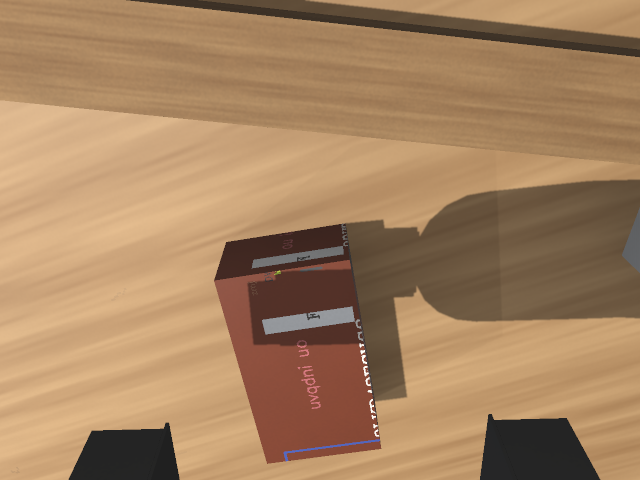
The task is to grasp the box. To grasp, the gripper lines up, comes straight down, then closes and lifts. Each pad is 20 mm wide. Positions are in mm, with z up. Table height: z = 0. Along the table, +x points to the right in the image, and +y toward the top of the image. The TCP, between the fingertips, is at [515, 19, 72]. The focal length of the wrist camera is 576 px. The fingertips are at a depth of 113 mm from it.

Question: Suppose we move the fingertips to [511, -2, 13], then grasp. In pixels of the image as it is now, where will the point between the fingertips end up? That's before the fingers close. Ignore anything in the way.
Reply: [311, 354]

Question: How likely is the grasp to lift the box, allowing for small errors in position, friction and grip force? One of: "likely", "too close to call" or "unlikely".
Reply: likely

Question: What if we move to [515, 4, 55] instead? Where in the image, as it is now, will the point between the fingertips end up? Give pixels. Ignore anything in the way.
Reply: [327, 447]

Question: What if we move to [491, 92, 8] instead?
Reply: [225, 25]
